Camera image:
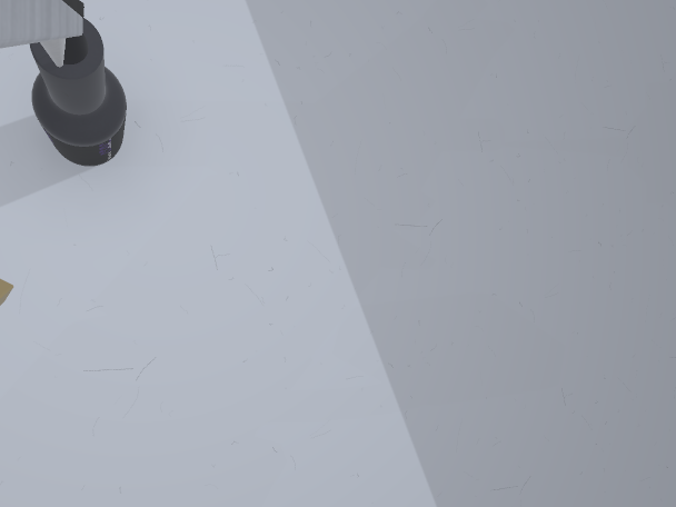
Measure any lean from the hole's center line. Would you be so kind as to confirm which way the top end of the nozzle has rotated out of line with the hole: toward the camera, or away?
Toward
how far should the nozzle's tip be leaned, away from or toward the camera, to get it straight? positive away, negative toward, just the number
-2°
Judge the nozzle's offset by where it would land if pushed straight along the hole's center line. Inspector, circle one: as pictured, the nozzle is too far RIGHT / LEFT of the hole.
Left
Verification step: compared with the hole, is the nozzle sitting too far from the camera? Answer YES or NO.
NO
